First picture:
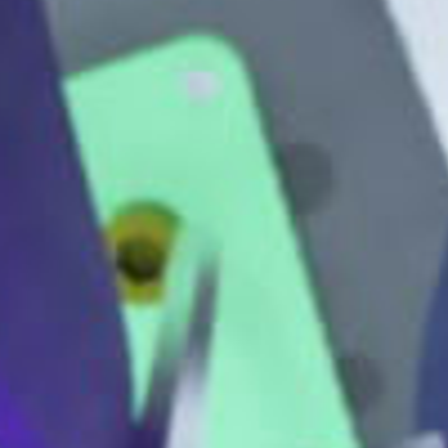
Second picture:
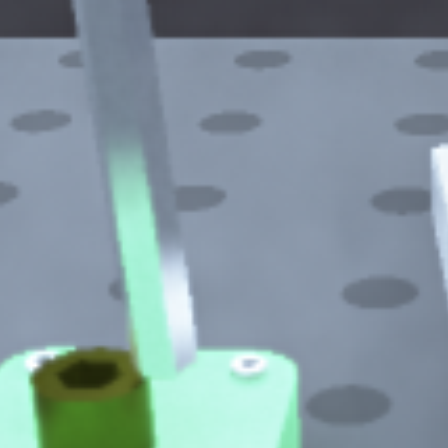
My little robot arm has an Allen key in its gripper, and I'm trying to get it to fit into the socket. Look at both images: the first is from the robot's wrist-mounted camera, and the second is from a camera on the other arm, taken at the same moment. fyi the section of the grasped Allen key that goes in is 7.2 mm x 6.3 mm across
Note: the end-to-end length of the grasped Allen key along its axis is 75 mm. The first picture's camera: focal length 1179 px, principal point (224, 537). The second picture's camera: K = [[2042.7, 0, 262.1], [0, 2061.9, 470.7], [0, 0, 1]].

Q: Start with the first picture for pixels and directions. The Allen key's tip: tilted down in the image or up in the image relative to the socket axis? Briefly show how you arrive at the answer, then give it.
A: Tip at (199, 245)
50 mm back along its center line: (169, 425)
If it were straight, that would be at (171, 373)
The difference has a component of 53.3 px down in the image
At about 9.82 px/mm, that's 53.3 / 9.82 = 5.4 mm
Its rear end leans asin(5.4 / 50) = 6° that way, so its tip points up in the image
Answer: up
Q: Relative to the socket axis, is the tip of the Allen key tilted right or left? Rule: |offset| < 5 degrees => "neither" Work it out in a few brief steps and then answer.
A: Tip at (199, 245)
50 mm back along its center line: (169, 425)
If it were straight, that would be at (171, 373)
The difference has a component of 3.3 px left
At about 10.41 px/mm, that's 3.3 / 10.41 = 0.3 mm
Its rear end leans asin(0.3 / 50) = 0° that way
Answer: neither
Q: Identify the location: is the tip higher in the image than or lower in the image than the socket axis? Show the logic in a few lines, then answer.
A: Tip at (199, 245), socket at (140, 260)
Gap along the axis ≈ 1.4 mm
Pushed straight in, it lands at (199, 243)
Its miss has a component of 18.1 px up in the image
Scale that way ≈ 7.46 px/mm
Offset = 18.1 / 7.46 = 2.4 mm
Answer: higher
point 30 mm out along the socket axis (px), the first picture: (114, 328)
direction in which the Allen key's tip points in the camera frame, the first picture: [0.04, -0.56, 0.83]
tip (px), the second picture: (165, 364)
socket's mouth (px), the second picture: (90, 374)
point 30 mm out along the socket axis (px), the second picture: (61, 101)
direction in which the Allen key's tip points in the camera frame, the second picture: [0.10, 0.82, 0.57]
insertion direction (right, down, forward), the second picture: [0.05, 0.87, 0.49]
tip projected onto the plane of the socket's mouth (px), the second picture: (166, 376)
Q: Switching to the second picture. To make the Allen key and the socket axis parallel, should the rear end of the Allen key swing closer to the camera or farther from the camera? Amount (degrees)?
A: 5 degrees farther
